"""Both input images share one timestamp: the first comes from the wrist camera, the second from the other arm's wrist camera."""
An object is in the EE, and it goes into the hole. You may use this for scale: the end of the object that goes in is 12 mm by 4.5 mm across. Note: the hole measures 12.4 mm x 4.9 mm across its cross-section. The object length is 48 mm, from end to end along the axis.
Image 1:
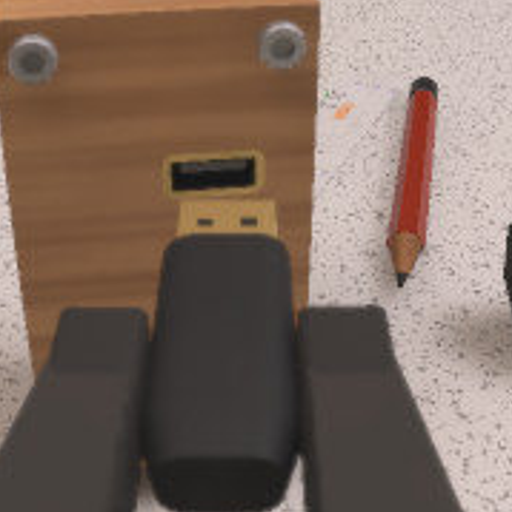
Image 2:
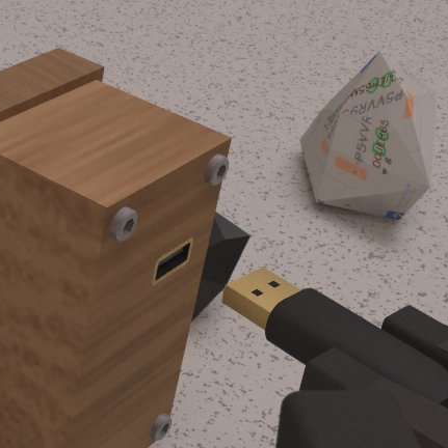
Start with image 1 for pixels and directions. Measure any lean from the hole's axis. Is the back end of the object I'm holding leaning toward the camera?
Yes.

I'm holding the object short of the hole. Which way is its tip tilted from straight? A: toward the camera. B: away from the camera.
B

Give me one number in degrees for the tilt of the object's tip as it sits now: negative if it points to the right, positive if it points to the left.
-9°

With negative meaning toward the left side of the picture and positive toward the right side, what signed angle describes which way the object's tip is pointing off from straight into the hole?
+9°

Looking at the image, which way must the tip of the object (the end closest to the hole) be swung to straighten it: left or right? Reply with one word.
left

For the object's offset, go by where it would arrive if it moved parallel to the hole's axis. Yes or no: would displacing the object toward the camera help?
No

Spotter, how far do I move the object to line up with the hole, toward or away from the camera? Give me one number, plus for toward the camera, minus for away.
-3.0 mm

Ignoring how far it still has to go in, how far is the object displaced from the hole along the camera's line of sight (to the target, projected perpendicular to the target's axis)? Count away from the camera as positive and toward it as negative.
-3.0 mm
